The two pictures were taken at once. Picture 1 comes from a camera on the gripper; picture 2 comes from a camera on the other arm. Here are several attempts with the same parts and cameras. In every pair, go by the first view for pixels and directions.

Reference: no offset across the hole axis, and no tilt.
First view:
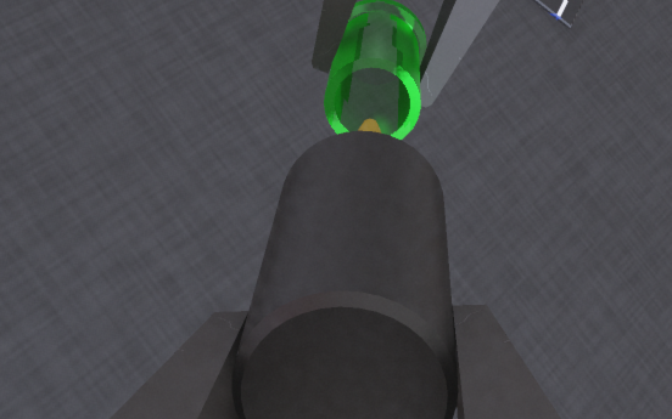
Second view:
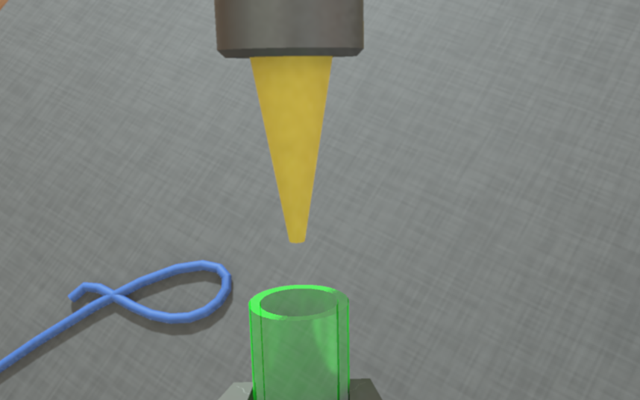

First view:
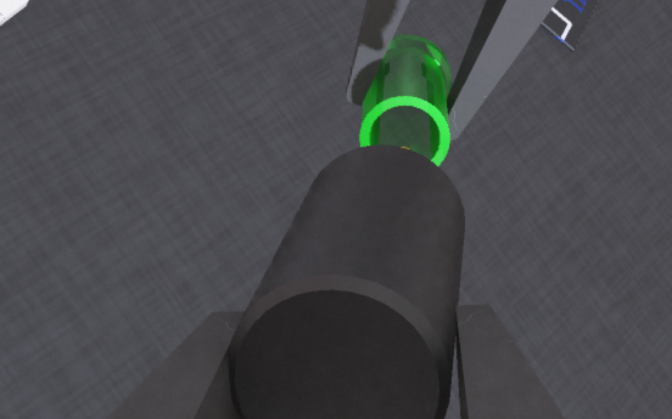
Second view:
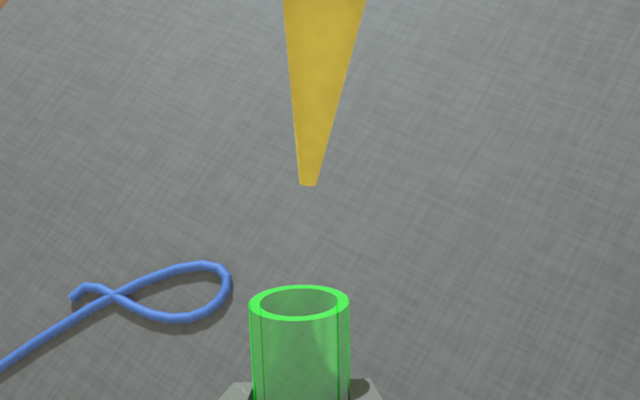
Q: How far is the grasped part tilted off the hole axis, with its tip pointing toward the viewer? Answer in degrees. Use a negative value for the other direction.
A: -5
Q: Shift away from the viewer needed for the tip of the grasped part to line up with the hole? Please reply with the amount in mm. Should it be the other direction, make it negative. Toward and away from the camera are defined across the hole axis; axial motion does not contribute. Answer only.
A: 5.3
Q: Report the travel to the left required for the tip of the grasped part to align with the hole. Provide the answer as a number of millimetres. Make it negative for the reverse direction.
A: -0.1
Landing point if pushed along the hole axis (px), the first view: (404, 109)
